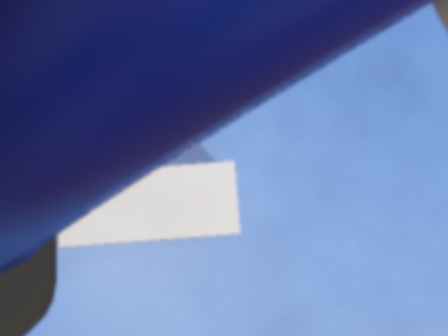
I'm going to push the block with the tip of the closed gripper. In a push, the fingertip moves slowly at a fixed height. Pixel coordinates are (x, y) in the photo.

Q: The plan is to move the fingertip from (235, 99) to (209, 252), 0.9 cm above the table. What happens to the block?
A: It slides, and turns clockwise by about 60° (seen from above).
